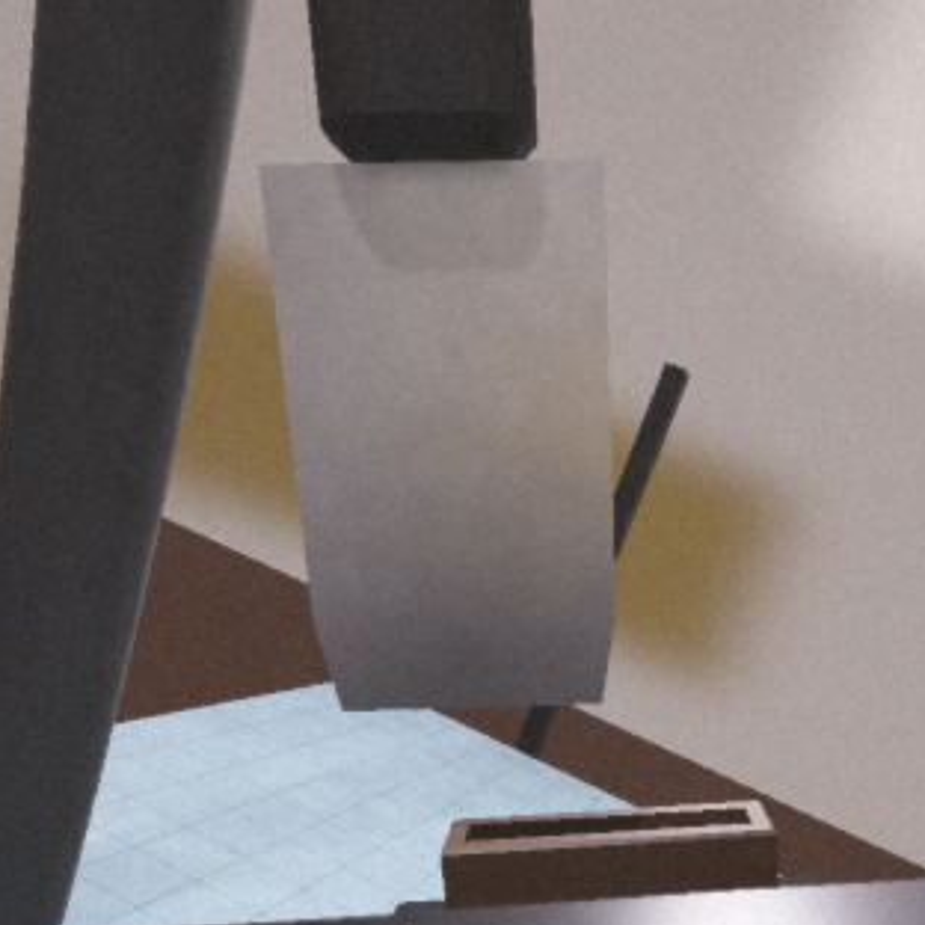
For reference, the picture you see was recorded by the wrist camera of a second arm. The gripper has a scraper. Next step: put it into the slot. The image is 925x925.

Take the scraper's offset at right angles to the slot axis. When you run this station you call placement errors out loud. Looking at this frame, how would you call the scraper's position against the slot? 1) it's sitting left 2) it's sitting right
1
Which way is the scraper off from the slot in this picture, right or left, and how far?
Left, 11.4 mm
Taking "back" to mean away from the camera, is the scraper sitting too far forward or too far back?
too far forward
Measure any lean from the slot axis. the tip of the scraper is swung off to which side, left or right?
left
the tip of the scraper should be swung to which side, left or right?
right
